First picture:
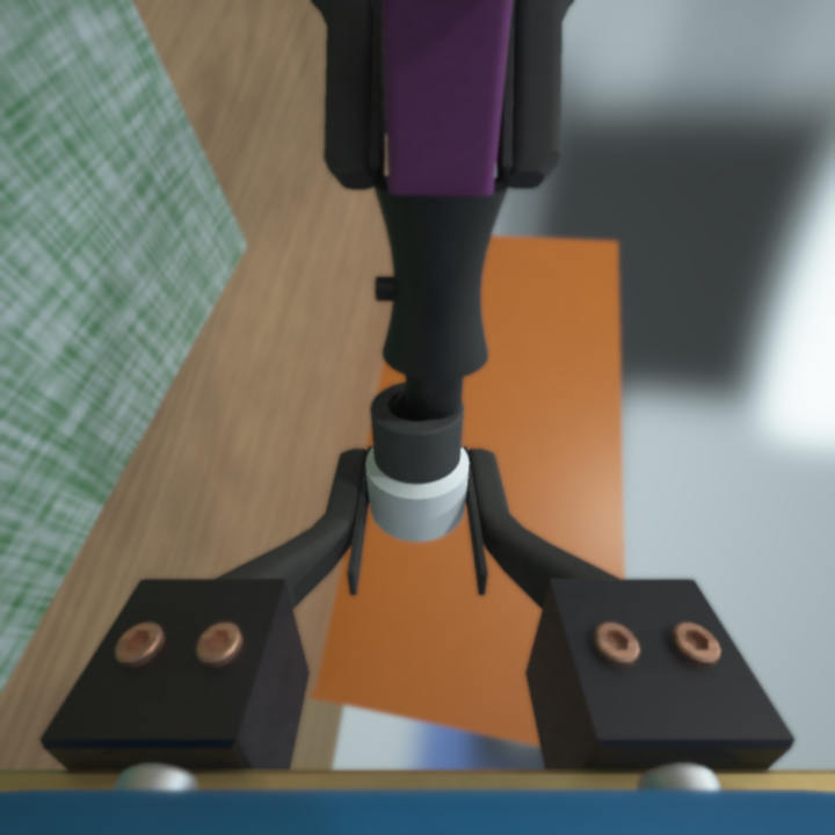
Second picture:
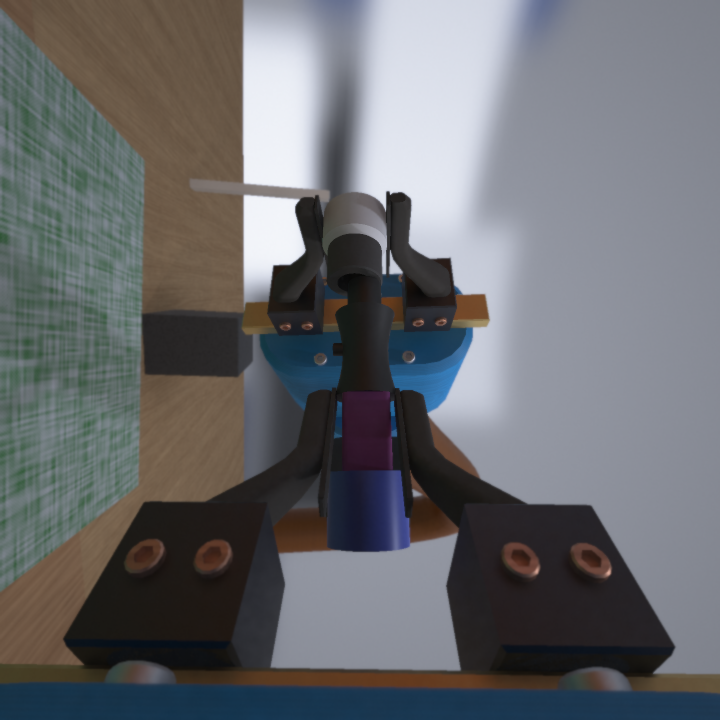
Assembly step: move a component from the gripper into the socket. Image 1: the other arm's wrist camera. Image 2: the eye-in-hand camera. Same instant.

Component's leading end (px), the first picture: (433,402)
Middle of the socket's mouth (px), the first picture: (417,404)
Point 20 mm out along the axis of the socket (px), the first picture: (416,278)
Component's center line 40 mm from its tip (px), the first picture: (444,81)
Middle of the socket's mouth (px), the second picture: (354,283)
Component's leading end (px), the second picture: (364,284)
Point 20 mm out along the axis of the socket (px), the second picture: (354,352)
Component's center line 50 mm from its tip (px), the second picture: (367,481)
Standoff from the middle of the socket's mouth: 0.3 mm
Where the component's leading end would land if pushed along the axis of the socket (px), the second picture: (364,283)
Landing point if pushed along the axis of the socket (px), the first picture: (433,404)

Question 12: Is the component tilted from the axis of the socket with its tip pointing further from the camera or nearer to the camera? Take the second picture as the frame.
Nearer

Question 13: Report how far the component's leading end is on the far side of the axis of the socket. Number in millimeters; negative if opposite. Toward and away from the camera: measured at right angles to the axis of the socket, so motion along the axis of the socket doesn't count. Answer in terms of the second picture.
-0.1

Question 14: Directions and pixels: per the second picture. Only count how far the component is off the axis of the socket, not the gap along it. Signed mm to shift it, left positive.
2.6 mm

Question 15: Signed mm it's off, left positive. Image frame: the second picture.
-2.6 mm

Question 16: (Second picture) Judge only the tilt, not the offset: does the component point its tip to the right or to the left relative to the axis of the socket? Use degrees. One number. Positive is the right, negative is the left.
-1

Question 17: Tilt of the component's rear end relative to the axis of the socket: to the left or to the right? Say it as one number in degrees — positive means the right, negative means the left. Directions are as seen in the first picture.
0

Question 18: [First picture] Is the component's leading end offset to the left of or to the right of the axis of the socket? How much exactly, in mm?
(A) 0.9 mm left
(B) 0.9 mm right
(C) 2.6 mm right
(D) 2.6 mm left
C

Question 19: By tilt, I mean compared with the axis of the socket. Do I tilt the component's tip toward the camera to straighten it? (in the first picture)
Yes.

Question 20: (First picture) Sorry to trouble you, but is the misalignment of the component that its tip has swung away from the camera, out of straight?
Yes
